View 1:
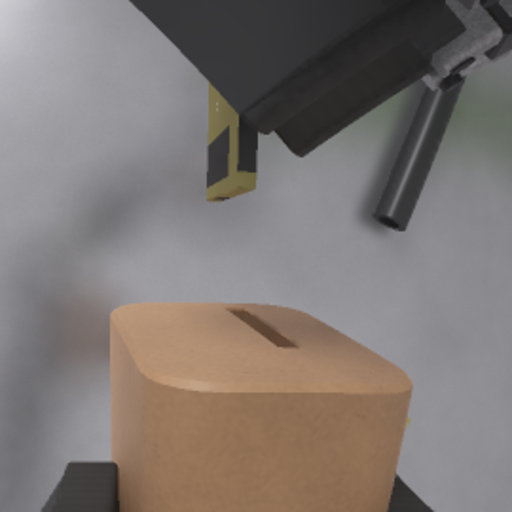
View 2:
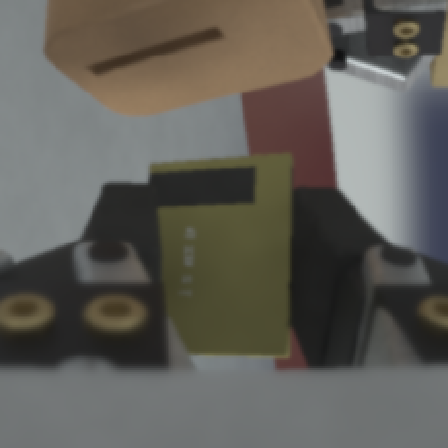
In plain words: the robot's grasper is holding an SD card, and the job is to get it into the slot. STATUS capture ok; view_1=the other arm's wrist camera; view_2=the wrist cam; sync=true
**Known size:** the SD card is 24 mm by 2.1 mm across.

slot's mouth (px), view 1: [260, 324]
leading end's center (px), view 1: [227, 196]
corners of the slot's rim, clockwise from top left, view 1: [225, 307], [244, 308], [303, 347], [279, 346]
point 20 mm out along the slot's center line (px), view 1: [269, 190]
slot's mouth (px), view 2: [152, 52]
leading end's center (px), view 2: [219, 159]
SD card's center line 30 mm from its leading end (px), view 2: [211, 342]
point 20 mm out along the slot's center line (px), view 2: [154, 158]
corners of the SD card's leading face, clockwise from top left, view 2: [149, 162], [291, 152], [293, 157], [154, 167]
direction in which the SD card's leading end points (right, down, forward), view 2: [0.08, -0.97, 0.22]
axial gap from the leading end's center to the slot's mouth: 19 mm
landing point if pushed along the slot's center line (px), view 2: [213, 63]
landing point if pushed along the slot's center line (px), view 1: [220, 337]
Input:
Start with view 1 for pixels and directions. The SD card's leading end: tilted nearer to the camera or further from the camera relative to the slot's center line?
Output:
nearer
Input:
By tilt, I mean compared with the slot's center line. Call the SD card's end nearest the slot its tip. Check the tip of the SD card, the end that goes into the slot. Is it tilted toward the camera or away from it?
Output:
Toward the camera
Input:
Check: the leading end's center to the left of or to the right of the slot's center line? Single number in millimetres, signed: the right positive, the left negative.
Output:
-5
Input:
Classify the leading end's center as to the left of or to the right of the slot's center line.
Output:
left
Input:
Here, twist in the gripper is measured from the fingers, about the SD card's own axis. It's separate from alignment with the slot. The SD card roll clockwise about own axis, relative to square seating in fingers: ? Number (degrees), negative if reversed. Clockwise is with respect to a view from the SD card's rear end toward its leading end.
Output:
-23
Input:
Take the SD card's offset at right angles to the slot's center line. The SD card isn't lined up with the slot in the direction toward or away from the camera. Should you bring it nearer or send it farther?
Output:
Farther
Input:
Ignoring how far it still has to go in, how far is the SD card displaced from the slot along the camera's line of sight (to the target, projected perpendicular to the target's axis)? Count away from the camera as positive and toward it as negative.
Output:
-10 mm
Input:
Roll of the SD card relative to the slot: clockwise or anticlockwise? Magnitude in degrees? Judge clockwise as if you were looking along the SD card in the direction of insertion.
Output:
clockwise, 7 deg
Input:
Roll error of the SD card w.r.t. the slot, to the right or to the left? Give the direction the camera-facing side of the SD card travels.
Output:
left
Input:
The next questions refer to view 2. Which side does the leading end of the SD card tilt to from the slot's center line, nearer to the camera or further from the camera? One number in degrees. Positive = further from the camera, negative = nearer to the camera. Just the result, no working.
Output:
-1
